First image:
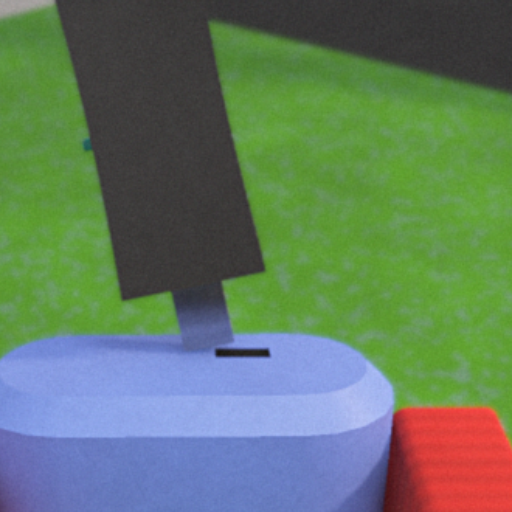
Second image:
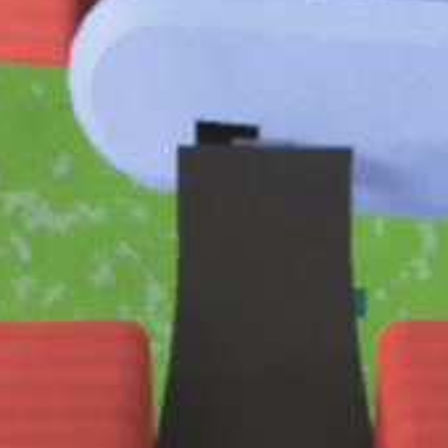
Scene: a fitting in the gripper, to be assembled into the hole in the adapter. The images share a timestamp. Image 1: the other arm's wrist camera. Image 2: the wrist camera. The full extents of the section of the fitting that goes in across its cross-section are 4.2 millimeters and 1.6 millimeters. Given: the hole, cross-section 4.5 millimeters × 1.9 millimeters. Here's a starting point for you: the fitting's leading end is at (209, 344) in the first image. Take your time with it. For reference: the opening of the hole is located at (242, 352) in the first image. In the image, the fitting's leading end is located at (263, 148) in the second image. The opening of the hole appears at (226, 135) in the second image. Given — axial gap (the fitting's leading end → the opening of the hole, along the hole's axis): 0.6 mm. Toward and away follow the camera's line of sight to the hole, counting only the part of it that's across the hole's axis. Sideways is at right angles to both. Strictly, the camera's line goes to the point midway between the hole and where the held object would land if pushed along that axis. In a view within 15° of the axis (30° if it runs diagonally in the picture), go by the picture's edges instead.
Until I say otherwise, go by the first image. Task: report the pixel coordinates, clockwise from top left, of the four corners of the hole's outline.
(214, 348), (269, 347), (271, 357), (215, 357)

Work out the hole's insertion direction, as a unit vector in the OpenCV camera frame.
[0.02, 0.91, 0.42]

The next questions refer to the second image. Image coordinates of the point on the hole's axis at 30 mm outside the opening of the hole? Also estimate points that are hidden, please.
(100, 380)

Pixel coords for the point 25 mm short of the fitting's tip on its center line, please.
(263, 376)

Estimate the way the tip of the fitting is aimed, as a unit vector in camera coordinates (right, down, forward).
[0.02, -0.55, 0.83]

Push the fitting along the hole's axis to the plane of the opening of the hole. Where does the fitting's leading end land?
(265, 144)

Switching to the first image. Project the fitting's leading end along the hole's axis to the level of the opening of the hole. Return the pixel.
(209, 350)

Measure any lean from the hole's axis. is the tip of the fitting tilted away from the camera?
no

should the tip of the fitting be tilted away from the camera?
yes

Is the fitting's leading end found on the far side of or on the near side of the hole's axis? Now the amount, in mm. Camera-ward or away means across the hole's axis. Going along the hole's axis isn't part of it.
far side, 0.3 mm

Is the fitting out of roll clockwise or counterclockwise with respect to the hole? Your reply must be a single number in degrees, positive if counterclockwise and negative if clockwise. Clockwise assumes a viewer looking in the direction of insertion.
-1

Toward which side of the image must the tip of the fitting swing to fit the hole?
Left

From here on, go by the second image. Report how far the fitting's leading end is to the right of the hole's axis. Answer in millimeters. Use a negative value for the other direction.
+2.6

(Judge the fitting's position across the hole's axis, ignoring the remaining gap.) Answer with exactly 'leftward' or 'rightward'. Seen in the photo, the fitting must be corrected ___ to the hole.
leftward
